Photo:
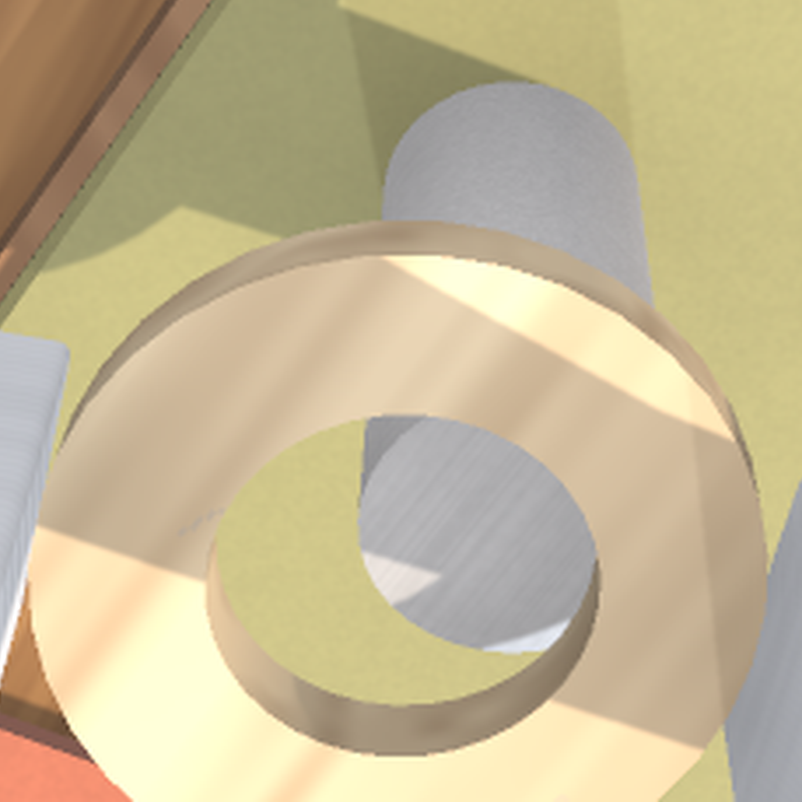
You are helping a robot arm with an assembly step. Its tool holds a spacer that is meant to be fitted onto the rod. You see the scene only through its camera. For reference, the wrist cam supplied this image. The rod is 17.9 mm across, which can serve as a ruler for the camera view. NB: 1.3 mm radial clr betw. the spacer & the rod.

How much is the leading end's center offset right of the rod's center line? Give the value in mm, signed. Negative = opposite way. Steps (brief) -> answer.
Leading end at [408, 543], rod at [520, 525]
Gap along the axis ≈ 2.3 mm
Pushed straight on, it lands at [409, 516]
Its miss has a component of 111.2 px left
Scale that way ≈ 18.17 px/mm
Offset = 111.2 / 18.17 = 6.1 mm
Answer: -6.1
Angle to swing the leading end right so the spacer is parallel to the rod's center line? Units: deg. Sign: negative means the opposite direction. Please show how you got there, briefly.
Leading end at [408, 543]
10 mm back along its center line: [399, 650]
If it were straight, that would be at [402, 668]
The difference has a component of 3.4 px left
At about 20.12 px/mm, that's 3.4 / 20.12 = 0.2 mm
Its tail end leans asin(0.2 / 10) = 1° that way, so its leading end points right
Answer: -1
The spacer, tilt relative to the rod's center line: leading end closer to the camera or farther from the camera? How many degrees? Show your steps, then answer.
Leading end at [408, 543]
10 mm back along its center line: [399, 650]
If it were straight, that would be at [402, 668]
The difference has a component of 17.6 px closer to the camera
At about 15.8 px/mm, that's 17.6 / 15.8 = 1.1 mm
Its tail end leans asin(1.1 / 10) = 6° that way, so its leading end points farther from the camera
Answer: 6° farther
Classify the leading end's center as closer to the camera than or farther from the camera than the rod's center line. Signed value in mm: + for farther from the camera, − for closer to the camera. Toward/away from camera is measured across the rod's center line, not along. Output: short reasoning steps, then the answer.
Leading end at [408, 543], rod at [520, 525]
Gap along the axis ≈ 2.3 mm
Pushed straight on, it lands at [409, 516]
Its miss has a component of 10.1 px closer to the camera
Scale that way ≈ 14.75 px/mm
Offset = 10.1 / 14.75 = 0.7 mm
Answer: -0.7
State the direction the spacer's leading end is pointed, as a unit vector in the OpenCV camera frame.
[-0.09, -0.30, 0.95]
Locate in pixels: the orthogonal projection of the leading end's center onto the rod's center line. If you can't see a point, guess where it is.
[521, 551]
